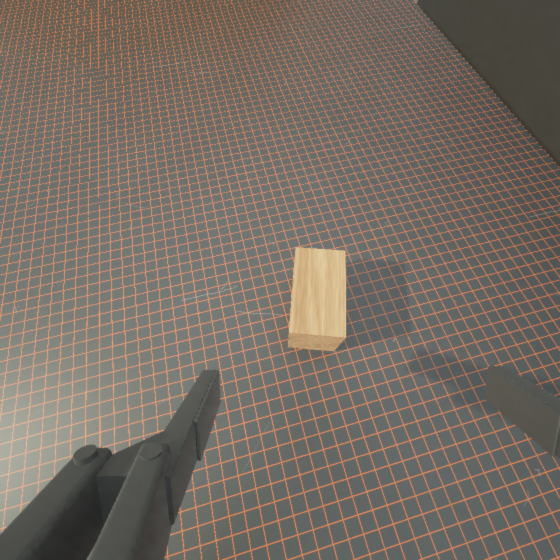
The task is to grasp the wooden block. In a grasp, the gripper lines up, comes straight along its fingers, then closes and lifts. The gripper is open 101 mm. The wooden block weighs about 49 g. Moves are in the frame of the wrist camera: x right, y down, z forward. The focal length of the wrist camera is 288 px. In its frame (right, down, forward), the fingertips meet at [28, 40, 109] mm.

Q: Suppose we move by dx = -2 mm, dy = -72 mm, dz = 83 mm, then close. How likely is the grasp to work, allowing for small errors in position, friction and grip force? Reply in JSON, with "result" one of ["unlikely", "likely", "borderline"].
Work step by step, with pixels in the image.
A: Open fingertips: [242, 232] and [393, 230]
Their height above the table: 45 mm
Way in: clear.
Between the pads: nothing. They close 3 mm to the side of it.
Answer: {"result": "unlikely"}
